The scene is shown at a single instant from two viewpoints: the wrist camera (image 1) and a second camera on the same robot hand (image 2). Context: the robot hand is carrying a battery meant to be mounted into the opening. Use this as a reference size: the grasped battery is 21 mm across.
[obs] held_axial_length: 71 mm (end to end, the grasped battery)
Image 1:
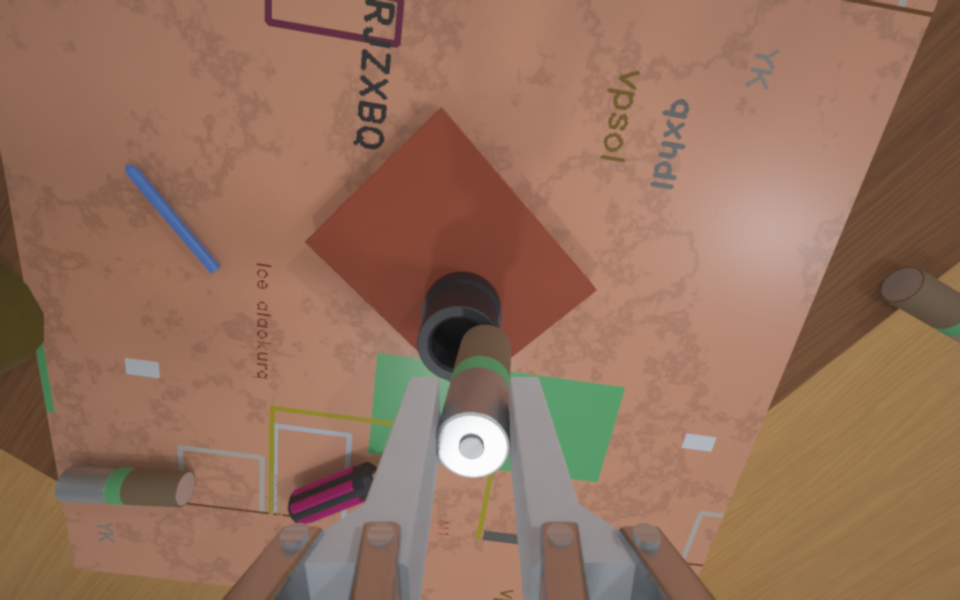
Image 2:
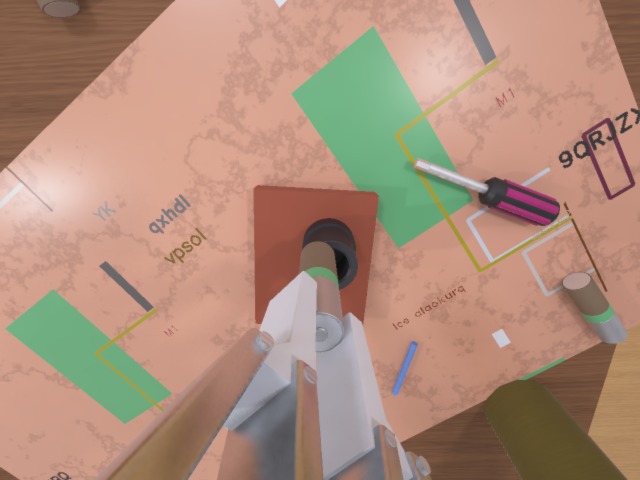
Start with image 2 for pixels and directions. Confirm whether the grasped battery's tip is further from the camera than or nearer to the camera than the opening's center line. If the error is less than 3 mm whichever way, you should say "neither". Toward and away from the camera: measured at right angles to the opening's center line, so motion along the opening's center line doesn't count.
nearer
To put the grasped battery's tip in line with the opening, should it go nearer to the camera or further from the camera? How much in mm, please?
further, 8.4 mm
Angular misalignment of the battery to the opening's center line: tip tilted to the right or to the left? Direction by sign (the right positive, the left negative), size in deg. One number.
-1
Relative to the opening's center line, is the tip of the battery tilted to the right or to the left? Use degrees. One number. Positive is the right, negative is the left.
-1
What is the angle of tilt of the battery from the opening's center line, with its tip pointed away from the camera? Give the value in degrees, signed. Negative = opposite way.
-5
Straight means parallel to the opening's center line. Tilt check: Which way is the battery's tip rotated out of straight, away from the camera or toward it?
The tip is rotated 5° toward the camera.
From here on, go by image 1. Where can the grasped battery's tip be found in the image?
(485, 348)
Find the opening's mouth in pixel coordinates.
(458, 345)
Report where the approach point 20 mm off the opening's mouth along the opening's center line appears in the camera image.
(456, 367)
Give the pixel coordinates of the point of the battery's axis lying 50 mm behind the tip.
(477, 409)
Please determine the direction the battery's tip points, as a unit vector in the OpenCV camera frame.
[0.07, -0.29, 0.95]
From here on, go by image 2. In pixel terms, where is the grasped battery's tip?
(317, 256)
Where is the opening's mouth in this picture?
(330, 267)
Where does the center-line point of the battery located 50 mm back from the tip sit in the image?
(318, 304)
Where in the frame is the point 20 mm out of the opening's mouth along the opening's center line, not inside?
(331, 281)
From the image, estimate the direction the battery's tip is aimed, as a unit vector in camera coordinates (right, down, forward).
[-0.02, -0.41, 0.91]
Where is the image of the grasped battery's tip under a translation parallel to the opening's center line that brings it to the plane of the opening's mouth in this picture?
(317, 255)
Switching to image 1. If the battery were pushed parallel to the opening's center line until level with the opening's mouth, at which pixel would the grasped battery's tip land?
(485, 345)
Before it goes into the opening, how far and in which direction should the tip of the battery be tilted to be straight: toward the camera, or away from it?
2° toward the camera
